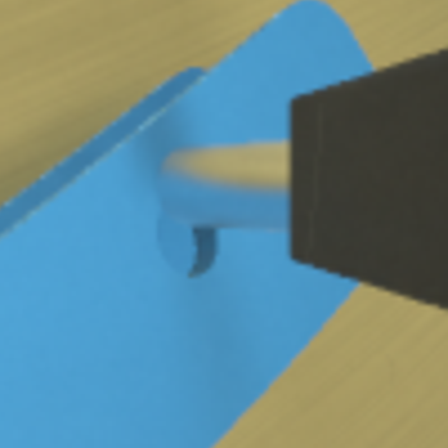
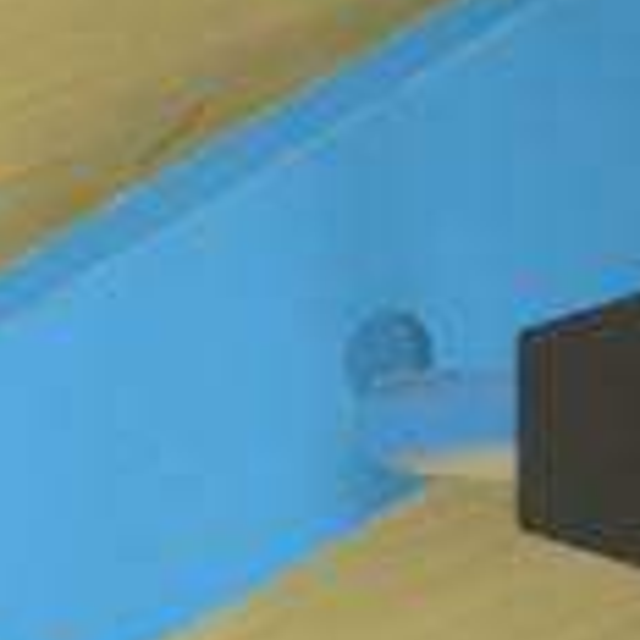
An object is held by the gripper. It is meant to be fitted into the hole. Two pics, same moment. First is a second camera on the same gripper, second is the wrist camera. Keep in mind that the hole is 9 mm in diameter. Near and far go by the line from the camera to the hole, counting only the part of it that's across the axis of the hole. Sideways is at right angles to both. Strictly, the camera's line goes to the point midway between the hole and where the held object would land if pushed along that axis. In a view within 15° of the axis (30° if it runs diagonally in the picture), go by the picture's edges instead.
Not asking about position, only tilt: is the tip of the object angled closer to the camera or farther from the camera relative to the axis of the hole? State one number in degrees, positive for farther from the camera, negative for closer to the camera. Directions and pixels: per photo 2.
0
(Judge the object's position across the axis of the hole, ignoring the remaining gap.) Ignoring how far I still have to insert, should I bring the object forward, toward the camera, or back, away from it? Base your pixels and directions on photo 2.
I should bring it forward.
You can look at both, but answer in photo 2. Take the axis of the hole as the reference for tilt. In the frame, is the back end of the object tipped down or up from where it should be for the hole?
up
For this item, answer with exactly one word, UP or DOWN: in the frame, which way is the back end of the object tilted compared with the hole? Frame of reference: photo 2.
UP
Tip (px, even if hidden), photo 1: (186, 185)
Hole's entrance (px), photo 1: (187, 236)
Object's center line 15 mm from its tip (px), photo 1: (262, 186)
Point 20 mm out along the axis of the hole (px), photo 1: (309, 192)
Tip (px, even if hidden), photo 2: (389, 422)
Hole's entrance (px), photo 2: (389, 359)
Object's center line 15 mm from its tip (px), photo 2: (482, 421)
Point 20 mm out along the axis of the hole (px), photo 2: (486, 413)
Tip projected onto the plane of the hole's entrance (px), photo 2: (385, 419)
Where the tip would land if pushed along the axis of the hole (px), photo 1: (180, 188)
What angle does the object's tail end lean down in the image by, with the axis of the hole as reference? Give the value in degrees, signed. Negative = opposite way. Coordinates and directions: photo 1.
12
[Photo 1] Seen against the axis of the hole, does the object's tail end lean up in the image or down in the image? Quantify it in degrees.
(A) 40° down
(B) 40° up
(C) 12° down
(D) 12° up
C
